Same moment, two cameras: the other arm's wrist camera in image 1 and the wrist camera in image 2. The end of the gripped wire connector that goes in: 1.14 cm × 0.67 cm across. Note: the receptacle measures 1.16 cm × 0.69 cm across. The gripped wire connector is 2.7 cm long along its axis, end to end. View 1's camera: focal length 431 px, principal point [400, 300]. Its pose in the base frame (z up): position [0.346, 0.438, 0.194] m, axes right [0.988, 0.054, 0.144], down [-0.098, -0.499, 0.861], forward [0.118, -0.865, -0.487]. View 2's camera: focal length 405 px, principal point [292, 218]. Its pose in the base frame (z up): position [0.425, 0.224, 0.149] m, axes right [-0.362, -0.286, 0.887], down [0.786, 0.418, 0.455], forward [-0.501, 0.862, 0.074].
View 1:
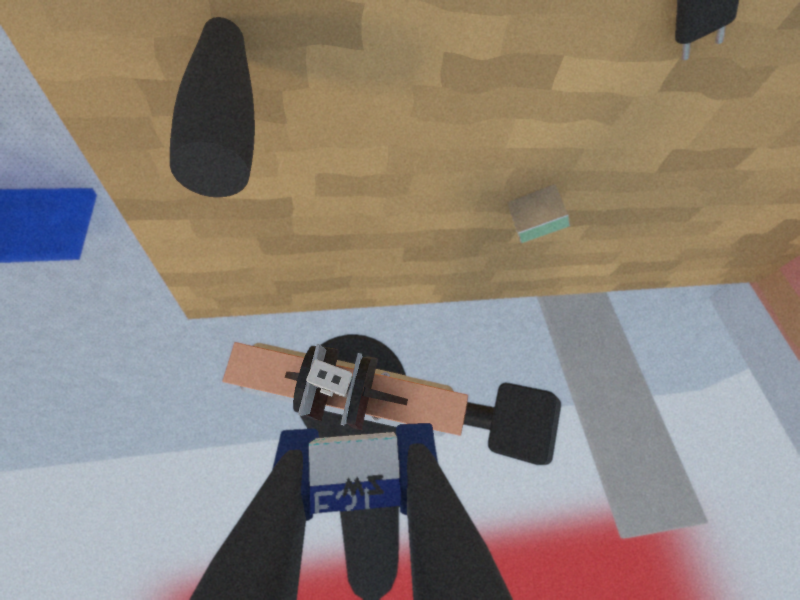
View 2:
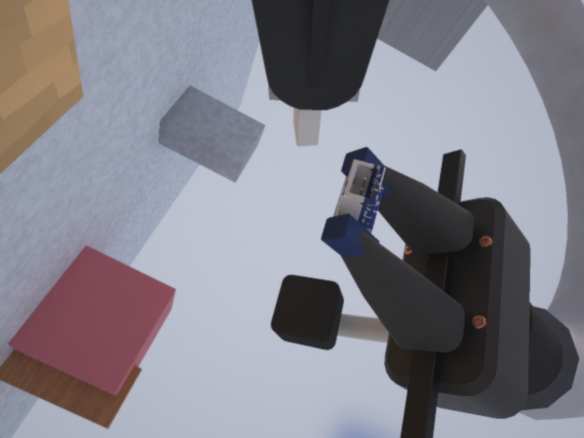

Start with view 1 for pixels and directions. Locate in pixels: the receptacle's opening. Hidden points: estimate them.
[358, 458]
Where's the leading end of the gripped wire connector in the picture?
[329, 376]
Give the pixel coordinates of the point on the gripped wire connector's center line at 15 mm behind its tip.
[331, 379]
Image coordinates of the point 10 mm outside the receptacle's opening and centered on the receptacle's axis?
[359, 453]
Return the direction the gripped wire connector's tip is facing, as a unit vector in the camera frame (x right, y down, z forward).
[0.11, -0.23, -0.97]
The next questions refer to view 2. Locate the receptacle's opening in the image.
[364, 180]
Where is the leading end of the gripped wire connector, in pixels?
[305, 133]
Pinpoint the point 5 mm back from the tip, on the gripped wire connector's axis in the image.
[306, 121]
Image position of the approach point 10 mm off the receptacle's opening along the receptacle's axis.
[370, 160]
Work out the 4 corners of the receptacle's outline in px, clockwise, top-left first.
[358, 163], [379, 169], [371, 198], [349, 192]
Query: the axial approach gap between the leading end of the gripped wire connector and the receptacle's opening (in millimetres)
6
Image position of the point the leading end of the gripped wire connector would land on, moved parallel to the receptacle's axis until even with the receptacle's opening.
[304, 146]
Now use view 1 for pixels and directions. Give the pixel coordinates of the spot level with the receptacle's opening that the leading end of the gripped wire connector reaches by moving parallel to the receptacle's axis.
[326, 375]
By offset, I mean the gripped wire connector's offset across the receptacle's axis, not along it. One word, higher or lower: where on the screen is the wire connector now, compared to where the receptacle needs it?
higher
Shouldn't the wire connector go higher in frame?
No
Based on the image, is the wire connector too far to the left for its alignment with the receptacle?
Yes
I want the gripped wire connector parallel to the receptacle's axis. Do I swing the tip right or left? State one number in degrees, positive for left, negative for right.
3
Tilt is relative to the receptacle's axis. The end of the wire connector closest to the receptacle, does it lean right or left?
It leans right.
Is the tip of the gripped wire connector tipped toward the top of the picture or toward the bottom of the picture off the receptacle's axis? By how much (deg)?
0°
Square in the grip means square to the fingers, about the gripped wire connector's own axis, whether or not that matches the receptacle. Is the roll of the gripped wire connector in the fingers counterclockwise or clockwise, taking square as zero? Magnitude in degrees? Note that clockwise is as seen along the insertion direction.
7° counterclockwise
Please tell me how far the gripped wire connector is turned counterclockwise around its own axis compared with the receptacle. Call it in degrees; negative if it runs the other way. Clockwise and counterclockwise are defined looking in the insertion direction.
24
